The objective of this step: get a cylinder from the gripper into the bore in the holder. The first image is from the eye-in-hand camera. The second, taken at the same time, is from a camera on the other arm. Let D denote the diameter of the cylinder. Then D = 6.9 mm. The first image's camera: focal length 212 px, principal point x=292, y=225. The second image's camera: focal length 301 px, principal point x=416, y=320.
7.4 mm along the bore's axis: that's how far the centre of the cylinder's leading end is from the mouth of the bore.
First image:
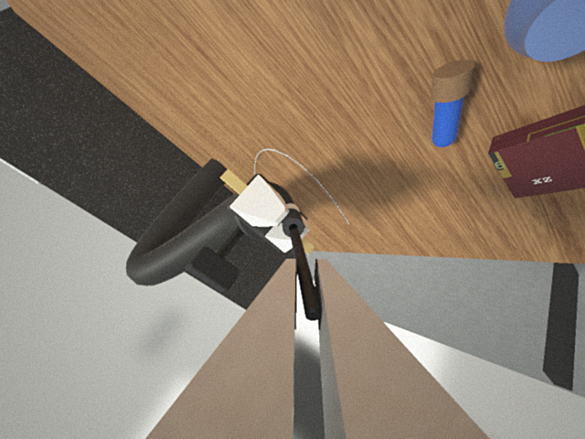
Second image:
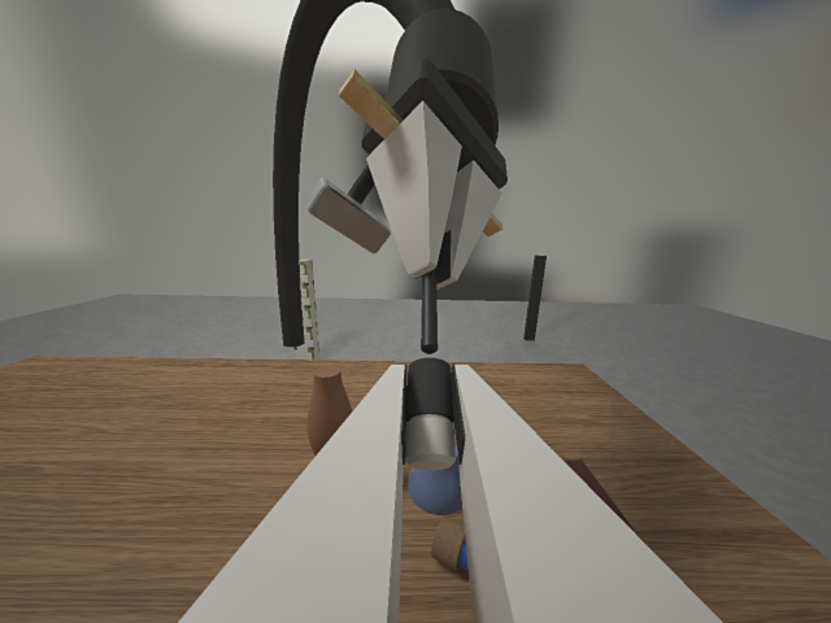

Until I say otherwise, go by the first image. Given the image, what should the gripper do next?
It's lined up and straight, so slide it straight in.
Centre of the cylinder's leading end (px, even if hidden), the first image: x=294, y=232
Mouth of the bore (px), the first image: x=293, y=228
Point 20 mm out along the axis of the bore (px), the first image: x=296, y=241
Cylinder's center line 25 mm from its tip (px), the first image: x=298, y=251
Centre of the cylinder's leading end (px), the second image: x=429, y=351
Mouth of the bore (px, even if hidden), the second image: x=429, y=367
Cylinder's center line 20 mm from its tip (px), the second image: x=429, y=311
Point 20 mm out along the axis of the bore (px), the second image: x=429, y=325
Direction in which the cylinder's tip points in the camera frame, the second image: [-0.03, 0.80, -0.61]
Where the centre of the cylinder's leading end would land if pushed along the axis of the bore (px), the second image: x=429, y=367
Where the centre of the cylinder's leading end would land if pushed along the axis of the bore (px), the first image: x=293, y=228
